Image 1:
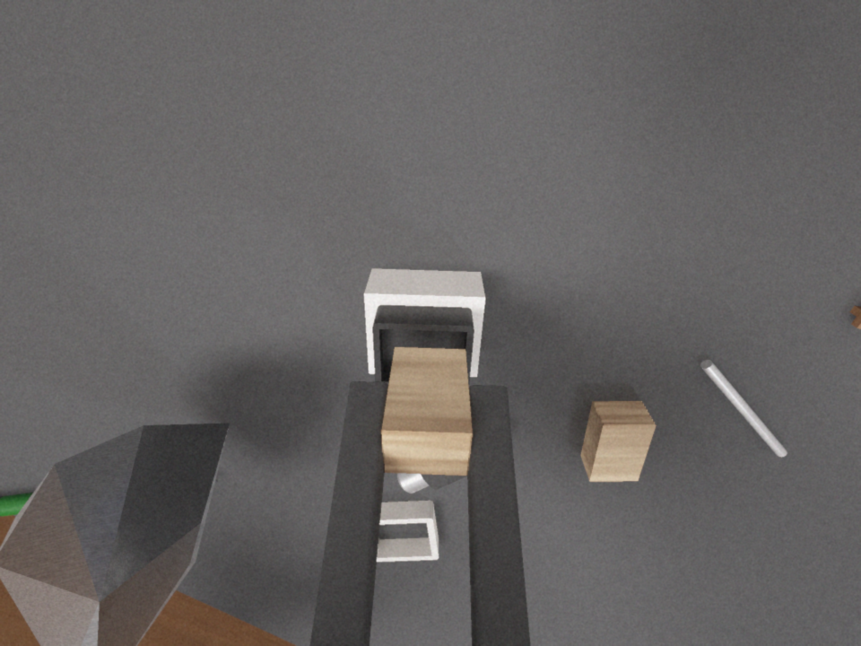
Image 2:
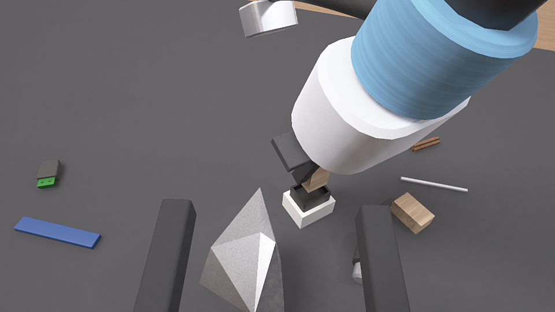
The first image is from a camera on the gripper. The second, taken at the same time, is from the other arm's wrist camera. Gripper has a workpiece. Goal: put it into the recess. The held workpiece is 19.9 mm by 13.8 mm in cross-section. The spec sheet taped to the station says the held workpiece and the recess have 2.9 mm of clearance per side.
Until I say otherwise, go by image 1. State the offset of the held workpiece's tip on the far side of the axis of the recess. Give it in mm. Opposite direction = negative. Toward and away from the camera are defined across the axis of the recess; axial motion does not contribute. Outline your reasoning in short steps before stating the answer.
Image 1: tip at [429, 367], recess at [422, 357]
Image 2: tip at [312, 183], recess at [310, 189]
Let g be the gap along the axis, d the offset away from image 1's camera, and s the offset to the right in image 1
s ≈ 2.1 mm
In image 1 it looks 2.6 mm out along the axis: 0.59 g + 0.81 d - 0.01 s = 2.6
In image 2 it looks 5.8 mm out along the axis: 0.63 g - 0.56 d + 0.54 s = 5.8
Solving: g = 6.2 mm, d = -1.3 mm
=> -1.3
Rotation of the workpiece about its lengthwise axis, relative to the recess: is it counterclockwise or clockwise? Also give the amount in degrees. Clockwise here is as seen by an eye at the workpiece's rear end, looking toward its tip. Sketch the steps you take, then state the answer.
Across its tip, its midline runs from [395, 365] to [463, 368]
Matched to the recess, that would run from [395, 365] to [463, 368]
So it's rolled about 0°
=> 0 degrees
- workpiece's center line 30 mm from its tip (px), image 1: [426, 446]
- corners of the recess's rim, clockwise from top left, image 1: [379, 329], [467, 331], [463, 384], [381, 381]
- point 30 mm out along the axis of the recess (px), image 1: [418, 430]
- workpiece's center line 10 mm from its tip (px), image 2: [314, 176]
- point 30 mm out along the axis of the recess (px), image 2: [315, 167]
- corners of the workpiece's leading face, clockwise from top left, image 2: [299, 182], [317, 174], [326, 184], [308, 193]
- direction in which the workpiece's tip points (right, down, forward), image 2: [-0.05, 0.69, 0.72]
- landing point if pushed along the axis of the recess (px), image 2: [312, 187]
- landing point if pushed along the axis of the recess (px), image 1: [429, 354]
